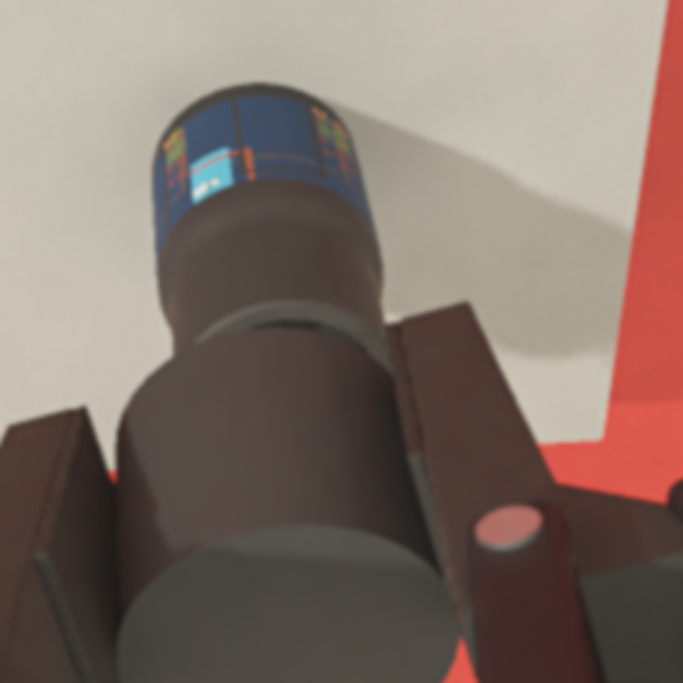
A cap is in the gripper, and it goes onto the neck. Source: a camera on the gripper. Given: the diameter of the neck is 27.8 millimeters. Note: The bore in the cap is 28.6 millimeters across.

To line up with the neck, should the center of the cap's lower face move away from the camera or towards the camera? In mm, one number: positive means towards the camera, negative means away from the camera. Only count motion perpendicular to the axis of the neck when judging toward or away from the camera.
-18.1
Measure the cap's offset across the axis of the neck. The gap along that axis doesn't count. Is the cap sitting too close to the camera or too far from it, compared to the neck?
Too close
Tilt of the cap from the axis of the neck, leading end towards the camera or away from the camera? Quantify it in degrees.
0°
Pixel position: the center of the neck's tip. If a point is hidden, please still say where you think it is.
(286,390)
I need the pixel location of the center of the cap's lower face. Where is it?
(264,442)
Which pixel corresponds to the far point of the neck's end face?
(296,467)
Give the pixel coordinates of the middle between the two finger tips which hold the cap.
(264,458)
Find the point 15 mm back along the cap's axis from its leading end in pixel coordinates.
(277,551)
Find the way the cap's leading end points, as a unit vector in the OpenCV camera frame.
[-0.07, -0.53, 0.84]
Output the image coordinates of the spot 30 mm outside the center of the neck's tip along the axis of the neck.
(314,576)
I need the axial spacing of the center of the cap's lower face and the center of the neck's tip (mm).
27.4
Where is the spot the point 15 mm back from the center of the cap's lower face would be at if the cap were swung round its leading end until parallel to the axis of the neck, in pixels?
(278,552)
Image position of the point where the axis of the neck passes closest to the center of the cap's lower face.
(311,558)
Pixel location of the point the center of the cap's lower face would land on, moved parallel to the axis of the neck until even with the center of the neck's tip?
(244,280)
